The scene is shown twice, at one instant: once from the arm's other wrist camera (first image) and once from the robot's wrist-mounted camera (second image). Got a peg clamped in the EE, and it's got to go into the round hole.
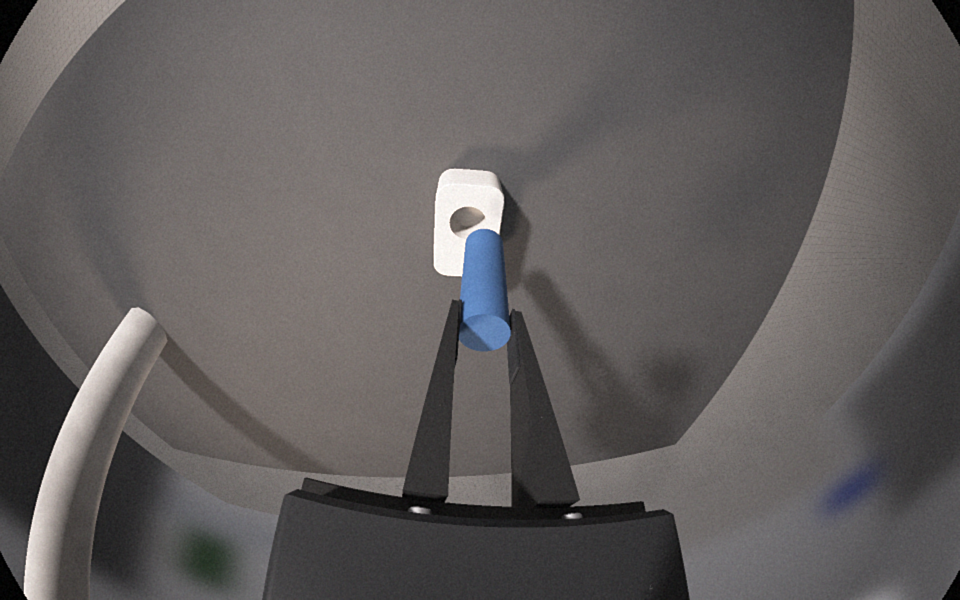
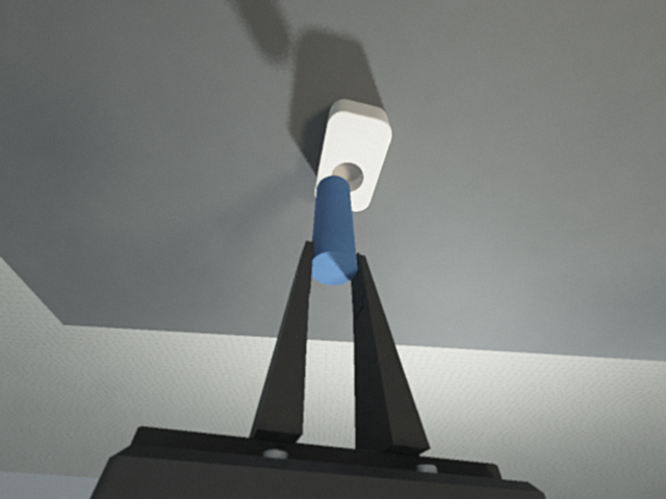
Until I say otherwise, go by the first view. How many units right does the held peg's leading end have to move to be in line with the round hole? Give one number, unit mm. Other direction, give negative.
-8.1
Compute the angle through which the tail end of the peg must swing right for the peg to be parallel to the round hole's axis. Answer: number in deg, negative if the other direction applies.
3
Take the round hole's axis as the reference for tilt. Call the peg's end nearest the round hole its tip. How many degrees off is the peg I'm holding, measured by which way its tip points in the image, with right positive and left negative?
3°
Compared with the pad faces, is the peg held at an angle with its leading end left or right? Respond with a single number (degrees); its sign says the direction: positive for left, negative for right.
0
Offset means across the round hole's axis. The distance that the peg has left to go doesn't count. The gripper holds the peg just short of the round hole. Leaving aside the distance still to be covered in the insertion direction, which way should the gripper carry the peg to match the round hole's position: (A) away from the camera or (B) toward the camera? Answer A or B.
B
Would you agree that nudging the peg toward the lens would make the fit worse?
No
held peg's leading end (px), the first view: (484, 245)
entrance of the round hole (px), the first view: (467, 223)
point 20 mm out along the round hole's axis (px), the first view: (468, 240)
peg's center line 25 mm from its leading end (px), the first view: (484, 272)
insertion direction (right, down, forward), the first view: [-0.05, -0.67, 0.74]
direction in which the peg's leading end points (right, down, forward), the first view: [0.00, -0.66, 0.75]
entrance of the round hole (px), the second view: (347, 177)
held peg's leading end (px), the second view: (333, 190)
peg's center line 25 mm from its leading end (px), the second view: (333, 215)
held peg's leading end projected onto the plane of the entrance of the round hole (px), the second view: (335, 173)
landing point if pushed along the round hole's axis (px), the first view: (482, 225)
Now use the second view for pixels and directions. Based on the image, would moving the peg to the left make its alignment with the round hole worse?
Yes
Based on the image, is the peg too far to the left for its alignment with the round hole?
Yes
